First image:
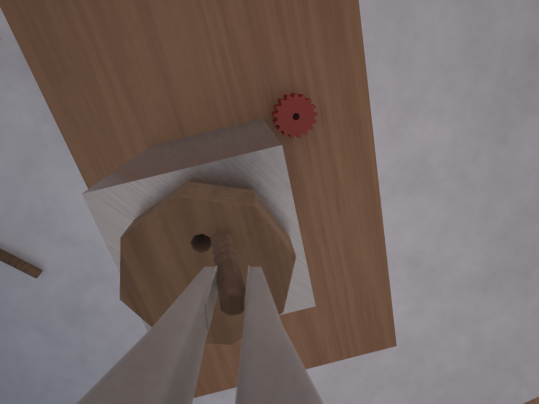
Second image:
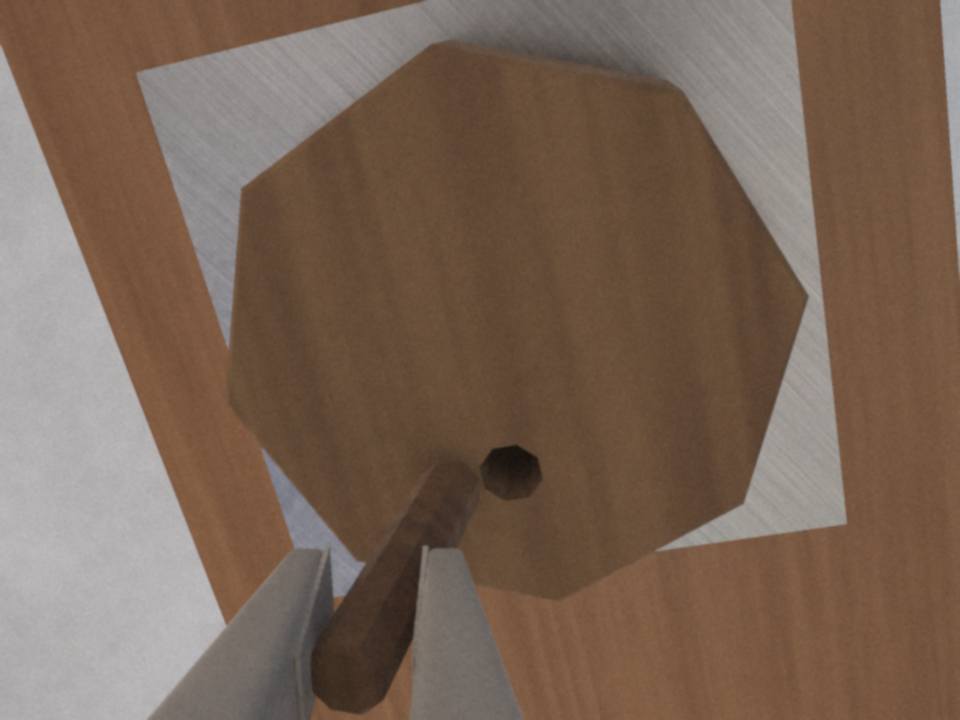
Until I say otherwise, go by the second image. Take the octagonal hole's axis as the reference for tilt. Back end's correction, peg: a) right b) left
a
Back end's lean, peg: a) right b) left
b
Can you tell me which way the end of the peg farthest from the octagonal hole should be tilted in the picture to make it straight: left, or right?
Right
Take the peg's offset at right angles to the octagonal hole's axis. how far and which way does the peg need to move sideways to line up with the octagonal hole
8.6 mm right
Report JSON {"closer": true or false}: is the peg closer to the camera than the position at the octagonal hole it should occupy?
{"closer": false}
